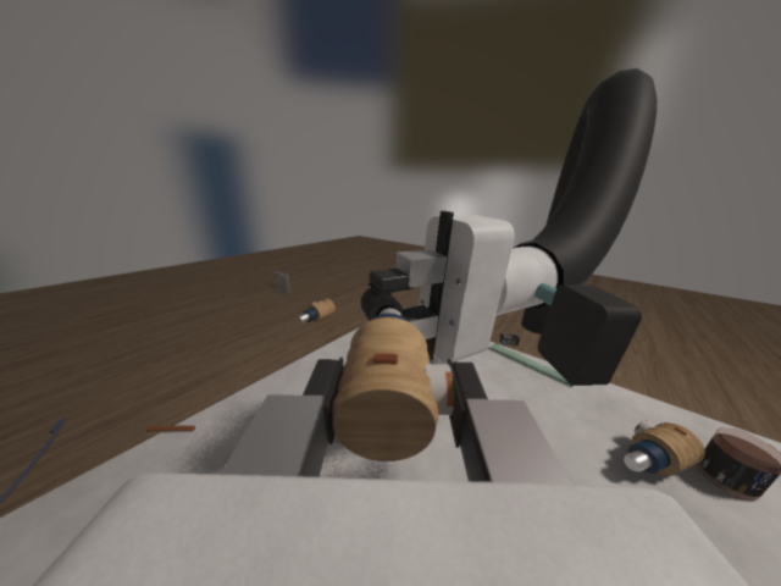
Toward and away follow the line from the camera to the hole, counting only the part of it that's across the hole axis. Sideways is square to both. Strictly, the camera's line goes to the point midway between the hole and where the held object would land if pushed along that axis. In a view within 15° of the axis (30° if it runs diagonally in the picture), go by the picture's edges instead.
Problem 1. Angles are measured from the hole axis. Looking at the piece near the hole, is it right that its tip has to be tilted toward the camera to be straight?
Yes
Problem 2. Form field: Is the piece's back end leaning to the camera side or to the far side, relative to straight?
The back end leans 13° to the camera side.
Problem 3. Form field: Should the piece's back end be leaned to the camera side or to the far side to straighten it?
The back end should be leaned 13° to the far side.
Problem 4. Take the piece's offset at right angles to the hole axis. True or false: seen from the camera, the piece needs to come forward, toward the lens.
False
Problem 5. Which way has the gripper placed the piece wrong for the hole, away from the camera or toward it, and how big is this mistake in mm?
Toward the camera, 3 mm.
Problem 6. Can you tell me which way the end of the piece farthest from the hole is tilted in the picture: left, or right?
Left
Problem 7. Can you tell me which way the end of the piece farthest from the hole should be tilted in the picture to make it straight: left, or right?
Right
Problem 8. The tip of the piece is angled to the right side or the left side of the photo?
It is angled to the right side.
